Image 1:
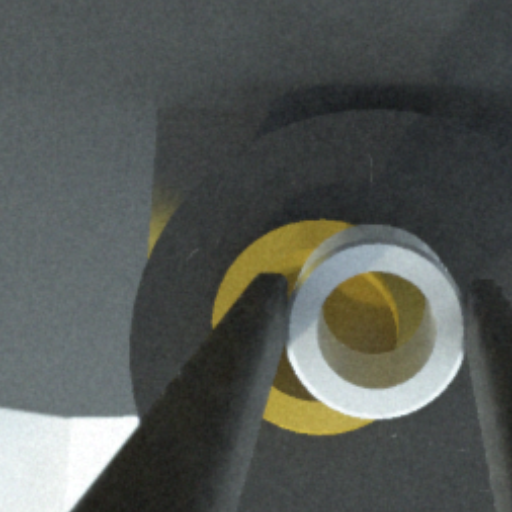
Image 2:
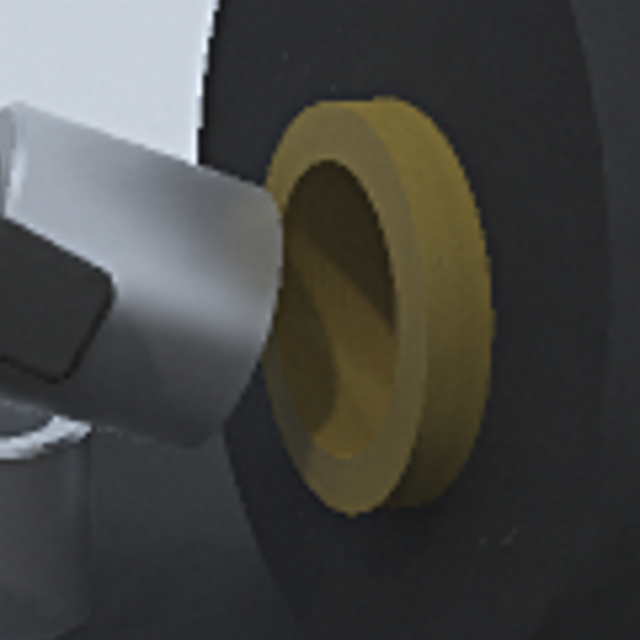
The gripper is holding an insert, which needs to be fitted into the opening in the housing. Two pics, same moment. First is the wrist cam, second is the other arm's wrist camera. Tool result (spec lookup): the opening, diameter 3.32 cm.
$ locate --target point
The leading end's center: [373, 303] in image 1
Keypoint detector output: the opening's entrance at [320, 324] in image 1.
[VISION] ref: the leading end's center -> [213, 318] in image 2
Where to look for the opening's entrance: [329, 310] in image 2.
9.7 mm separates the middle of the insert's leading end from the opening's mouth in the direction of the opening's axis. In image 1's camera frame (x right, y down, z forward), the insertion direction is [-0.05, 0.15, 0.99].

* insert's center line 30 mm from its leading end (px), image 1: [376, 330]
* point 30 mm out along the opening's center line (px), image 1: [312, 293]
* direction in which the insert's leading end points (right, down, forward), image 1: [-0.06, -0.21, 0.98]
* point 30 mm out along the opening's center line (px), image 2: [68, 332]
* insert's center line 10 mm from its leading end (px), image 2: [136, 294]
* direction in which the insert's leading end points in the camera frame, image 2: [0.90, 0.25, 0.36]
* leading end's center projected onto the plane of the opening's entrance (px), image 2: [290, 311]
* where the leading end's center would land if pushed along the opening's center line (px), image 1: [373, 313]
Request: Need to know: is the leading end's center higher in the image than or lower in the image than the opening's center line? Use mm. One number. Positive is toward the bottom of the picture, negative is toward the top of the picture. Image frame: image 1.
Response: -2
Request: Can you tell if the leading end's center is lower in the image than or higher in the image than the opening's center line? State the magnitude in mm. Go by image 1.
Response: higher, 2 mm
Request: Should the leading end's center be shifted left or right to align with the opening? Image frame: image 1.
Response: left
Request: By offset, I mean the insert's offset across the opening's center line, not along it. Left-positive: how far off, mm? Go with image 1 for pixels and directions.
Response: -11 mm
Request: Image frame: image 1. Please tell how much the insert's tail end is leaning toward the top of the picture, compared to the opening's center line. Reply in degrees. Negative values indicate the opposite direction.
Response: -21
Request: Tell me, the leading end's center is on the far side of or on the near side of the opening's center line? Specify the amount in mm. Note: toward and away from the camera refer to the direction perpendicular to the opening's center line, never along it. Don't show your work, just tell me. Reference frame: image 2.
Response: far side, 11 mm
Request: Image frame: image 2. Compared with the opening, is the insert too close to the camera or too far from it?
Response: Too far
